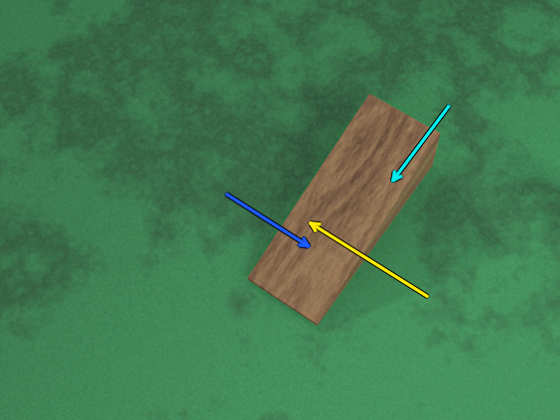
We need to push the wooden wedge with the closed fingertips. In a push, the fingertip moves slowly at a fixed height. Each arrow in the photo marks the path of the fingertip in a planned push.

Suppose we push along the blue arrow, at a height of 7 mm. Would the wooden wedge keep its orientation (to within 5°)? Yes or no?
No
